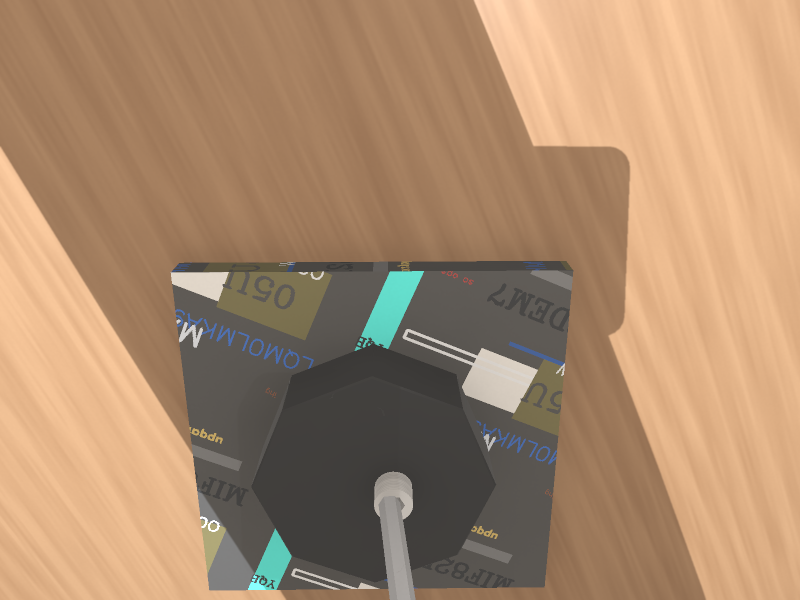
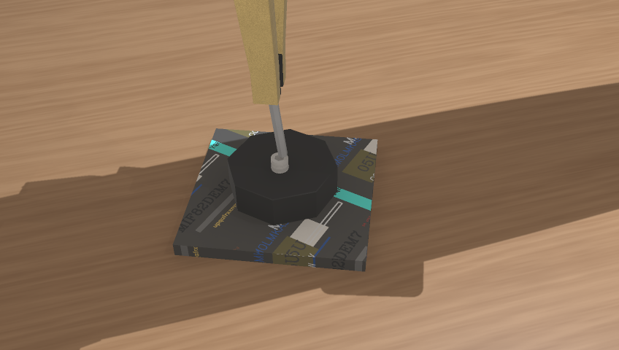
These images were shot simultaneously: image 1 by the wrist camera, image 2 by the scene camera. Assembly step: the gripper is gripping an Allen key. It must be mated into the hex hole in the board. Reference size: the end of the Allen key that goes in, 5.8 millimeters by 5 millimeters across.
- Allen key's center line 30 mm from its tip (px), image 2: (276, 117)
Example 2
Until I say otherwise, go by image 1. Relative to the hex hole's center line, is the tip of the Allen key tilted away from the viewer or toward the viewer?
Toward
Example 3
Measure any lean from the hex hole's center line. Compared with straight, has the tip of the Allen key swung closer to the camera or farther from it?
closer
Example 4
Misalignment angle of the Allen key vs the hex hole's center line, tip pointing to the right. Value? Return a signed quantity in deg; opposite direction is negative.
-5
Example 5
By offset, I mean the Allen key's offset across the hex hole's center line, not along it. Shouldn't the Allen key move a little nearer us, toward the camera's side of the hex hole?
No
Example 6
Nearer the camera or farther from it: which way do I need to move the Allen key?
Farther from it.
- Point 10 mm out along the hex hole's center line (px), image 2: (278, 144)
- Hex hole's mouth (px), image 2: (279, 157)
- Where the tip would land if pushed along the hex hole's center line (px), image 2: (283, 156)
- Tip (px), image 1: (389, 502)
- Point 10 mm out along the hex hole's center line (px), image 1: (393, 530)
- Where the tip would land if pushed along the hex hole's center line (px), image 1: (389, 499)
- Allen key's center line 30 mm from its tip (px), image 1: (401, 593)
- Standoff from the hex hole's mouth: 1 mm
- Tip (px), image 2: (283, 154)
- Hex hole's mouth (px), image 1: (393, 505)
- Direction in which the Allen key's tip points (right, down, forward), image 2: [0.11, 0.69, 0.71]
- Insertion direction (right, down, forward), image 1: [-0.01, -0.35, 0.94]
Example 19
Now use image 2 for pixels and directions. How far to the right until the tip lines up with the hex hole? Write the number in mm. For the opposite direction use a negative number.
-2
